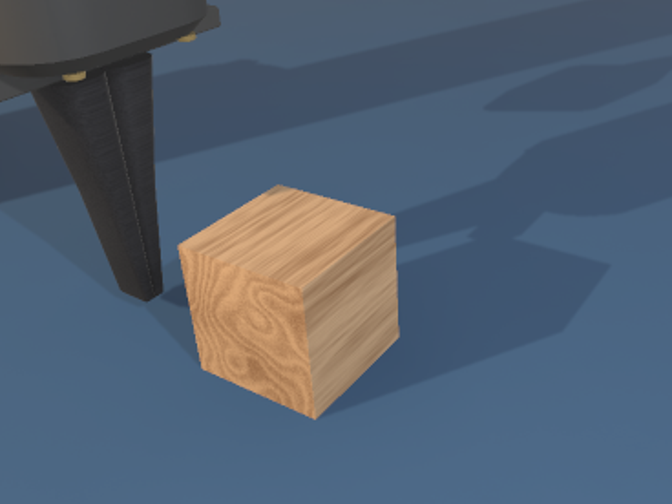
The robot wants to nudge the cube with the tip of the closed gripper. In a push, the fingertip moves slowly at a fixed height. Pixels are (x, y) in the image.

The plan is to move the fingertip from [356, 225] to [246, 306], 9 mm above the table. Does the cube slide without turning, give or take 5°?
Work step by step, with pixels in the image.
In the image, it goes mostly left.
The center of mass is at [295, 294]. Projected to the push's height, it's at [299, 327].
The push's line passes above the center of mass.
Pushing left, above the center of mass, turns it counterclockwise.
Answer: No.
